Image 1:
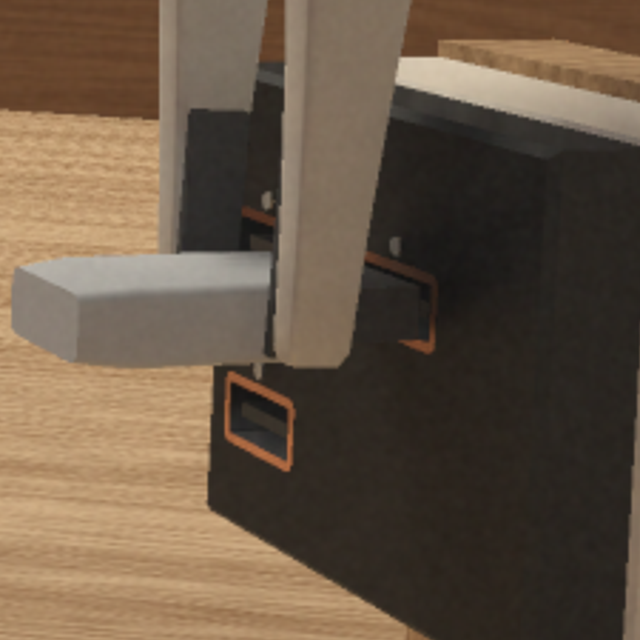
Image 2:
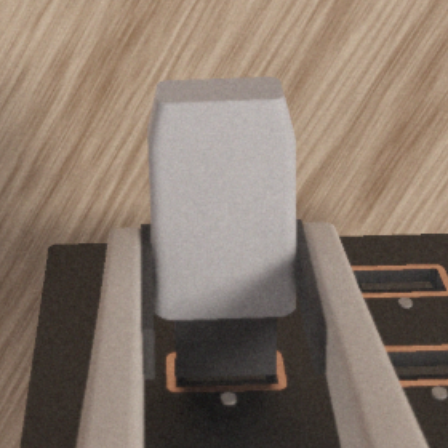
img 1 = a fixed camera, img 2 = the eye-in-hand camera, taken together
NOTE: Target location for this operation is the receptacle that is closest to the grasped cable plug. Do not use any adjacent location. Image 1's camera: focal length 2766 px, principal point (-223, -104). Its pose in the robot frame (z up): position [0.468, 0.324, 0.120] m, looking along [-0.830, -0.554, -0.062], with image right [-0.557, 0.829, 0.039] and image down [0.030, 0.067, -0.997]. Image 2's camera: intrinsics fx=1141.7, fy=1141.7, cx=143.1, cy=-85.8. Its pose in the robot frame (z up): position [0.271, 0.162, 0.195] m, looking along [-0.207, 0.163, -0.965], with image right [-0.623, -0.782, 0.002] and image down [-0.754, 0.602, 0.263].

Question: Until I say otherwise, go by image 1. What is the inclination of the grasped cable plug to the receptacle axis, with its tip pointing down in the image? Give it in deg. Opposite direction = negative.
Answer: 0
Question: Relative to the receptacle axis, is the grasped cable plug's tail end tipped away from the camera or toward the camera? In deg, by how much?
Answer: 0 deg
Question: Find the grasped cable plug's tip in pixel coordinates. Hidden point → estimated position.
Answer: (385, 300)
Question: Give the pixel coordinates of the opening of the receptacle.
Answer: (394, 300)
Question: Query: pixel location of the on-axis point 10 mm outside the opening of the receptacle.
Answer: (313, 303)
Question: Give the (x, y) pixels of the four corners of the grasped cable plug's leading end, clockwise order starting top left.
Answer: (353, 261), (421, 286), (418, 340), (351, 313)
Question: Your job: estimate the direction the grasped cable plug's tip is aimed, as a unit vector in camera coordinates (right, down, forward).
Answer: [0.94, 0.01, 0.34]
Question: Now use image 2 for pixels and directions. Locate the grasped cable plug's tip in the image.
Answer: (225, 363)
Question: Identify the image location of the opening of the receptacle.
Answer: (225, 370)
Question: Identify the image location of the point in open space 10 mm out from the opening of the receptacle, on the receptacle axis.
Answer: (224, 307)
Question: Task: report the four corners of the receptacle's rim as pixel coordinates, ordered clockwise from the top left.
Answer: (173, 357), (273, 355), (278, 384), (175, 387)
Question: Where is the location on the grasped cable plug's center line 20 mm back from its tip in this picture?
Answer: (222, 233)
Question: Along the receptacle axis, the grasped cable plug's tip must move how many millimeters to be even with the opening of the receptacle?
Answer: 1.2 mm
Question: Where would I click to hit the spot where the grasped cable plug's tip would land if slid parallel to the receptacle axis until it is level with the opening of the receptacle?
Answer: (225, 371)
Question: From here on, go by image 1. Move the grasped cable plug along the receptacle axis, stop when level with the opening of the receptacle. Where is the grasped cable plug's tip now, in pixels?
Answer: (395, 299)
